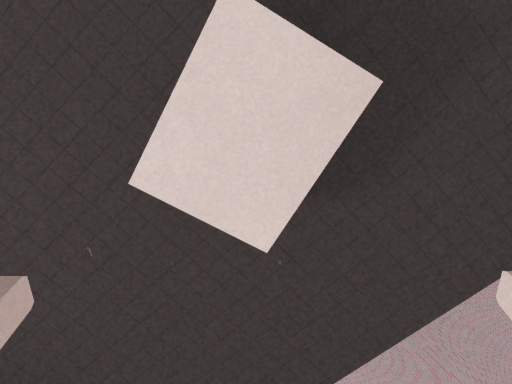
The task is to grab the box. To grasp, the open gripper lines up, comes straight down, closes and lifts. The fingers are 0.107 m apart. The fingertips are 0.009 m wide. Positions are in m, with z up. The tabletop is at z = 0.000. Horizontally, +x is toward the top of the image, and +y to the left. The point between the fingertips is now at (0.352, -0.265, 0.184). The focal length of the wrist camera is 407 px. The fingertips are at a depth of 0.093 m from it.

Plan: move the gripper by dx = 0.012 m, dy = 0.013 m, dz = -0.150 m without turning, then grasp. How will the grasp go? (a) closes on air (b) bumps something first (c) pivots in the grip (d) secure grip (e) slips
b

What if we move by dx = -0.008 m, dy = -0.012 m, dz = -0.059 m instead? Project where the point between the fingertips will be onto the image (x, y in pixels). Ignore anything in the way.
(294, 208)

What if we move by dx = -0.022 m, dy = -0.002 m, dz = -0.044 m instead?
(268, 261)

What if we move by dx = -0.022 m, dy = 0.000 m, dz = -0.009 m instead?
(262, 333)

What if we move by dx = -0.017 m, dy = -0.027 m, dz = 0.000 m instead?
(371, 343)
